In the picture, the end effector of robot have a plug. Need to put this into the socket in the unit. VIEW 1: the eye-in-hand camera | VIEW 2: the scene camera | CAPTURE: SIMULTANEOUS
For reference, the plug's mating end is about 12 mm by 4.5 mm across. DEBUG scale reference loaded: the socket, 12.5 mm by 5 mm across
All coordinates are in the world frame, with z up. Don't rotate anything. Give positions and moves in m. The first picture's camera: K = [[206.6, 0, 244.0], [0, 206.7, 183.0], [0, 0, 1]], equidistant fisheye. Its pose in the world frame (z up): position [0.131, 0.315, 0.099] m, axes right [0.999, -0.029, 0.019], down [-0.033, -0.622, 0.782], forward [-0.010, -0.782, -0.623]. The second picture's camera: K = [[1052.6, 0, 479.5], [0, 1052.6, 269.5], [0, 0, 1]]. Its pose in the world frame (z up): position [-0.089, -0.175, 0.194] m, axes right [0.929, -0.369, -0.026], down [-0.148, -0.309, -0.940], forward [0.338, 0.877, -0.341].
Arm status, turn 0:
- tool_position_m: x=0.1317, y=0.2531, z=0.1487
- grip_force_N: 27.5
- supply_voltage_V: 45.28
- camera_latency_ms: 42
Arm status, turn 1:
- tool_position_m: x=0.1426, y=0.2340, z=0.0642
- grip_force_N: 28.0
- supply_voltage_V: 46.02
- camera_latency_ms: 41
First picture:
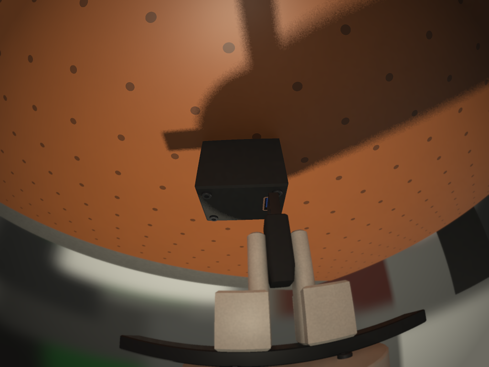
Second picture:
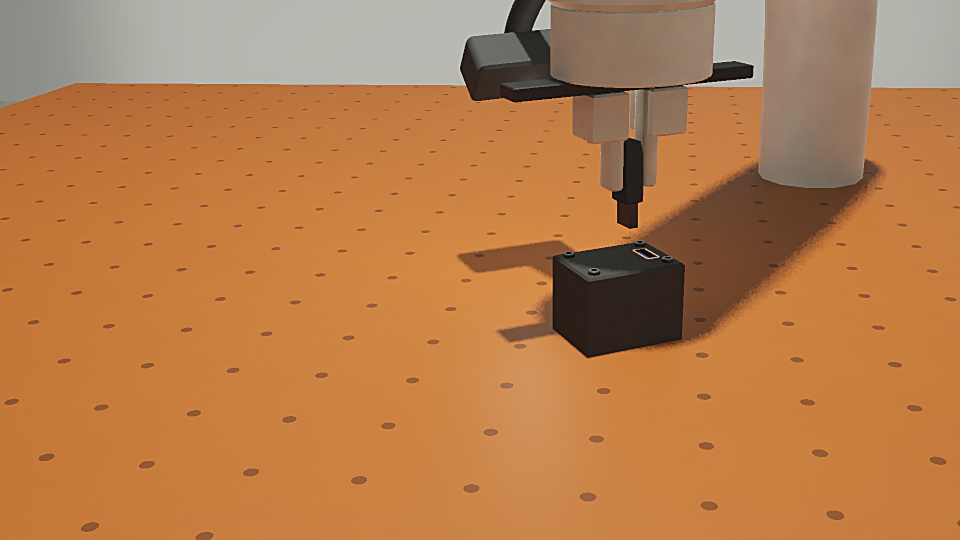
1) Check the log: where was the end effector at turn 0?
x=0.1317, y=0.2531, z=0.1487
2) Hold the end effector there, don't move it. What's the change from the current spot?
x=0.0000, y=0.0000, z=0.0000
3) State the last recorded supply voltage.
46.02 V
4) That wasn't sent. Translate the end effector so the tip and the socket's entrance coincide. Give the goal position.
x=0.1429, y=0.2172, z=0.0556
